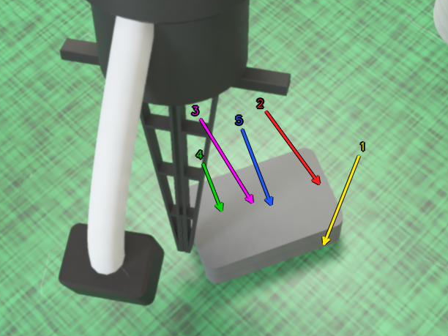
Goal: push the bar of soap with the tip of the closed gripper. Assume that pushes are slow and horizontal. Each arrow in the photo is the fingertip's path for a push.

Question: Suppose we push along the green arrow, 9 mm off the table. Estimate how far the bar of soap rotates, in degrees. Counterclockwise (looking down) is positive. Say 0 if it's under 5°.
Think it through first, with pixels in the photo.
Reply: The push goes from (203, 164) to (221, 210).
In the photo, it goes mostly down.
The center of mass is at (261, 214).
The push's line passes left of the center of mass.
Pushing down, left of the center of mass, turns it counterclockwise.
Answer: 16
